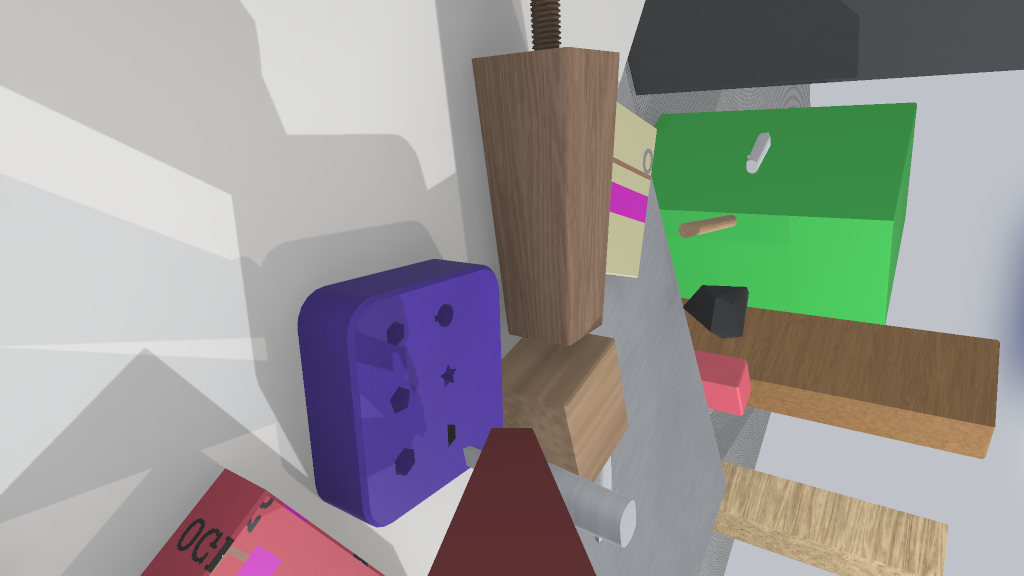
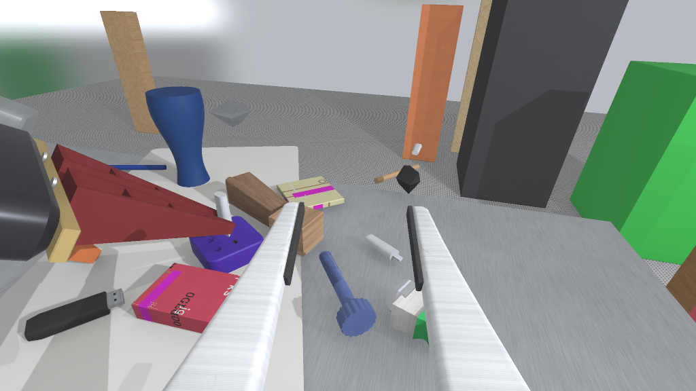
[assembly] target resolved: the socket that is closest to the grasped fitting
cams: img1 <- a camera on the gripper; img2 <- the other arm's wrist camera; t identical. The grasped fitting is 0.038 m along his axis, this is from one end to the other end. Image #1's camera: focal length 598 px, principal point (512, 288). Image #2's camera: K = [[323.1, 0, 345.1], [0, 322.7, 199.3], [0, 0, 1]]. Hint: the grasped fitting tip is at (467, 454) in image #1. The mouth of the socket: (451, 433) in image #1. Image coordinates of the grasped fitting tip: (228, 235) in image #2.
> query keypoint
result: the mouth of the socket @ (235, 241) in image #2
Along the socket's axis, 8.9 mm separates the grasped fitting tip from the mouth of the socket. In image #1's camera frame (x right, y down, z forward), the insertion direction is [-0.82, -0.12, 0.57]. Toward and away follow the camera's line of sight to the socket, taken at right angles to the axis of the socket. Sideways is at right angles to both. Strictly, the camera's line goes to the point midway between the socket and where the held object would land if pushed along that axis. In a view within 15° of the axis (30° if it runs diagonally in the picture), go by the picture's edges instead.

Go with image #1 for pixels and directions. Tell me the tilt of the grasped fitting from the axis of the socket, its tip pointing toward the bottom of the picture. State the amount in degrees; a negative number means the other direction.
-3.0
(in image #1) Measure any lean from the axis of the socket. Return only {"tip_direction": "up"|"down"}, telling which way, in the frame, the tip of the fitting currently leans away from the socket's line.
{"tip_direction": "up"}
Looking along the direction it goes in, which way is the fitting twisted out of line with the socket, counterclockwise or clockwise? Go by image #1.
It's twisted 14.3° counterclockwise out of line.
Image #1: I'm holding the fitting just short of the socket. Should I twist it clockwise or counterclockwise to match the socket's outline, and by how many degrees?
Clockwise, 14.3 degrees.
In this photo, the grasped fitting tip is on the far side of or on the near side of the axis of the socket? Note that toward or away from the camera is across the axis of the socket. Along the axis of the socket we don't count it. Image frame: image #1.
near side
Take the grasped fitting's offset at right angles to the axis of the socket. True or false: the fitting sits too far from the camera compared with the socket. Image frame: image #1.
False
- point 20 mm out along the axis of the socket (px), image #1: (522, 457)
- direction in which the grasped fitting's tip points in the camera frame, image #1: [-0.80, -0.17, 0.57]
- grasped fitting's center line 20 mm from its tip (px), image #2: (224, 214)
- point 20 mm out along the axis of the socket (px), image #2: (232, 221)
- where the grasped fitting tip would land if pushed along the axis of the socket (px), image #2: (229, 244)
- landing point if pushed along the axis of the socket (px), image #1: (437, 443)
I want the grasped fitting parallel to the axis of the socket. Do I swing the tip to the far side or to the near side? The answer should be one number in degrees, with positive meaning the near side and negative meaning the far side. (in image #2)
3.1
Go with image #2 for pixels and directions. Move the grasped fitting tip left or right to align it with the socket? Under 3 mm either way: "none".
right
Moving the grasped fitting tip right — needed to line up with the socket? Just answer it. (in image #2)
yes
